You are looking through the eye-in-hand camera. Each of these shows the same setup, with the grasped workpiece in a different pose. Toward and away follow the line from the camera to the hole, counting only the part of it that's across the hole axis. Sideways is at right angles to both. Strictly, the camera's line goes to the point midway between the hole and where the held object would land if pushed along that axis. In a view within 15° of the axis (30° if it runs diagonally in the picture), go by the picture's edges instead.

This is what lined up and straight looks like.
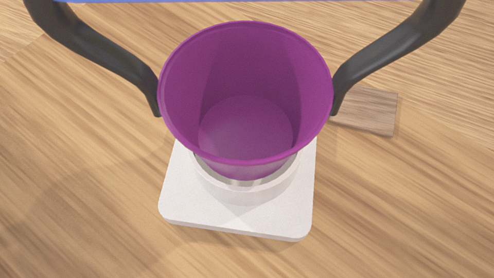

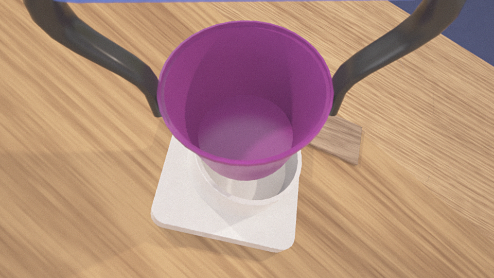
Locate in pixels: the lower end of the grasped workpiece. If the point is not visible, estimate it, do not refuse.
(245, 134)
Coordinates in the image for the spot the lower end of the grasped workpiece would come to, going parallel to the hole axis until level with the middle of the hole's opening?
(239, 143)

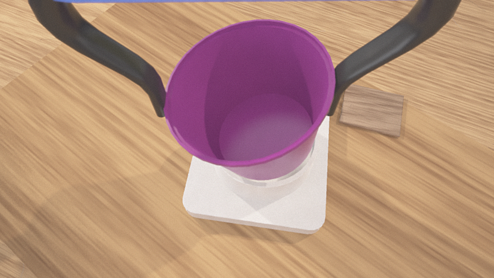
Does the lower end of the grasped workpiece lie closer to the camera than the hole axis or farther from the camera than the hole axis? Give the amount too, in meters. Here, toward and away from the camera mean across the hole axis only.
closer, 0.0072 m
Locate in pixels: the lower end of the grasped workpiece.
(264, 134)
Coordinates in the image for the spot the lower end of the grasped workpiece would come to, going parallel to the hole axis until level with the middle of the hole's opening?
(263, 146)

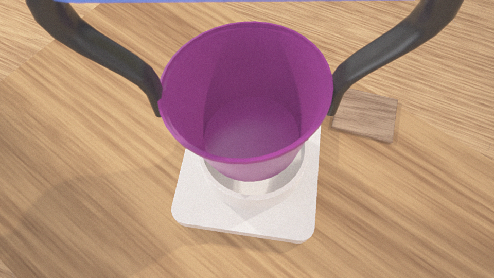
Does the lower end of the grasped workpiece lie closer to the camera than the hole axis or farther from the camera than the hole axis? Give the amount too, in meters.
closer, 0.0008 m
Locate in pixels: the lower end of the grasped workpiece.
(251, 136)
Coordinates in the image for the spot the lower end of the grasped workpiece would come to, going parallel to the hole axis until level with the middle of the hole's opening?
(250, 146)

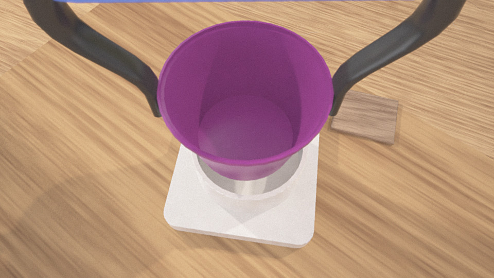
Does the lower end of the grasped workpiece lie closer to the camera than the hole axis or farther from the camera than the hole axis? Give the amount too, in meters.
farther, 0.0022 m
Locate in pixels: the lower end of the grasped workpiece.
(245, 134)
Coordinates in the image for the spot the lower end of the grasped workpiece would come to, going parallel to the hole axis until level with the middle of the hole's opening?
(245, 140)

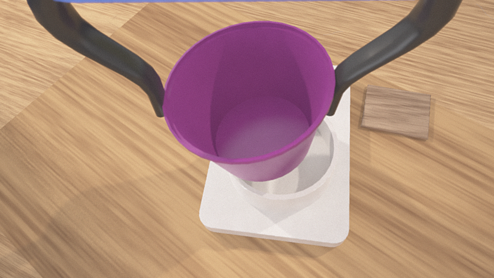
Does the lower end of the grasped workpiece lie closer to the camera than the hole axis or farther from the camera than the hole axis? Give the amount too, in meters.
farther, 0.0003 m
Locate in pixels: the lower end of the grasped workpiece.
(261, 135)
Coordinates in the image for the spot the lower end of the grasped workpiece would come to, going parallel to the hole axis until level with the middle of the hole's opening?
(262, 144)

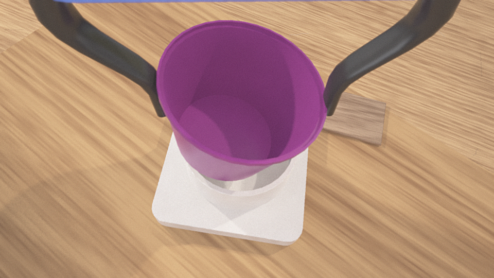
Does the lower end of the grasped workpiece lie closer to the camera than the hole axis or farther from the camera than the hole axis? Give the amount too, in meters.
closer, 0.0003 m
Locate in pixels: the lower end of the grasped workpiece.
(225, 135)
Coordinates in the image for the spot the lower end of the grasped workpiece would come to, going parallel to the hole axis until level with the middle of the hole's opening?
(225, 139)
